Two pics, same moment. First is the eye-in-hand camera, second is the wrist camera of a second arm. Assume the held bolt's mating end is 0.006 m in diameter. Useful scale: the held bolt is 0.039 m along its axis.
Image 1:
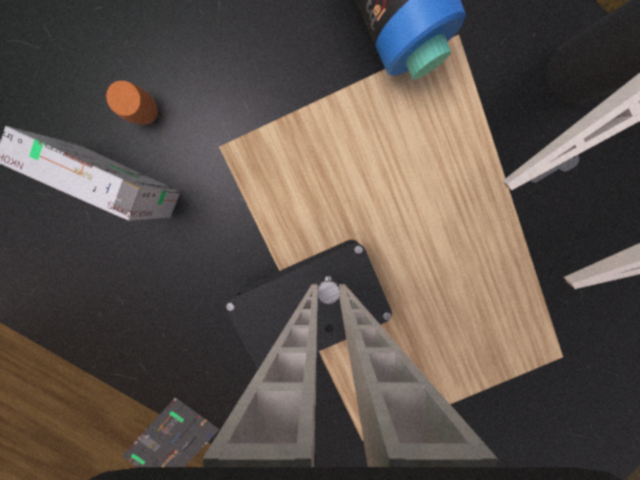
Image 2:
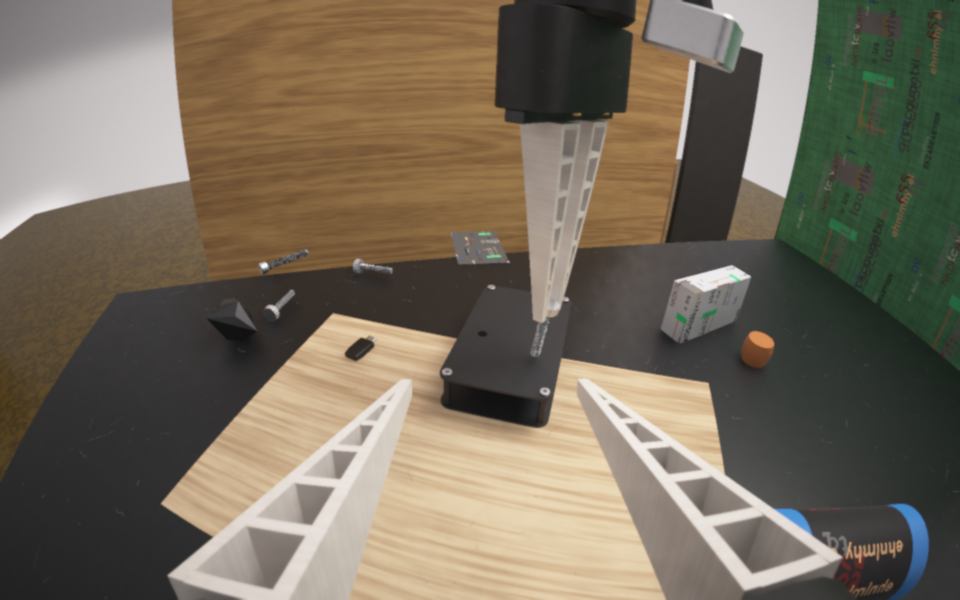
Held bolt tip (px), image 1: (328, 279)
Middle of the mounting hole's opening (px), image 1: (328, 328)
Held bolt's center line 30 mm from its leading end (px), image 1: (328, 289)
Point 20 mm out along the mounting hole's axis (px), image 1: (330, 341)
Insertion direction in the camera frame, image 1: [-0.03, -0.14, 0.99]
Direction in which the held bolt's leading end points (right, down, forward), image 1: [0.04, -0.05, 1.00]
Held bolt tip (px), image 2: (534, 354)
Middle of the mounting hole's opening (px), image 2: (482, 333)
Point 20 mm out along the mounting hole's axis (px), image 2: (483, 309)
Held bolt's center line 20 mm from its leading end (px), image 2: (541, 329)
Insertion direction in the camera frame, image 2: [-0.03, 0.86, 0.52]
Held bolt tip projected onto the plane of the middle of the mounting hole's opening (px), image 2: (534, 358)
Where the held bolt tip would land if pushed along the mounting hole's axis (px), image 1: (328, 278)

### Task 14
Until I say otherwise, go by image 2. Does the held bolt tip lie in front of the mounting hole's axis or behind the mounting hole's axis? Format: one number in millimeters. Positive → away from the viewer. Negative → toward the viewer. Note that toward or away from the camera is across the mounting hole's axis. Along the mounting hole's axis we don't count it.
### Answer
-23.3

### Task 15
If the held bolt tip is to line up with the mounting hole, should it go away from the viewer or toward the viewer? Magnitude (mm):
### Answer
Away, 23.3 mm

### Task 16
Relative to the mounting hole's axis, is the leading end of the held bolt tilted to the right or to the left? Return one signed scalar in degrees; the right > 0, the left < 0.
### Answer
-6.4

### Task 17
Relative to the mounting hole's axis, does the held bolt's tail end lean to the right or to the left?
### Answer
Right

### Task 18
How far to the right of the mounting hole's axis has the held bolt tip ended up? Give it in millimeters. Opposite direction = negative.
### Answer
36.4

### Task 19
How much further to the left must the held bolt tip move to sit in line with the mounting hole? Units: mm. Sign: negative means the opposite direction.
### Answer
36.4

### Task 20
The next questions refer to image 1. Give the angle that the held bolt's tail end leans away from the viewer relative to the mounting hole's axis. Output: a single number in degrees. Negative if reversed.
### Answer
-5.7

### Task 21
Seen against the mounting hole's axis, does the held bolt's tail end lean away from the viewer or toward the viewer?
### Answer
Toward

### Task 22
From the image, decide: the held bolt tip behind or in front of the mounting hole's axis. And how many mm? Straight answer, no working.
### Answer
In front, 42.8 mm
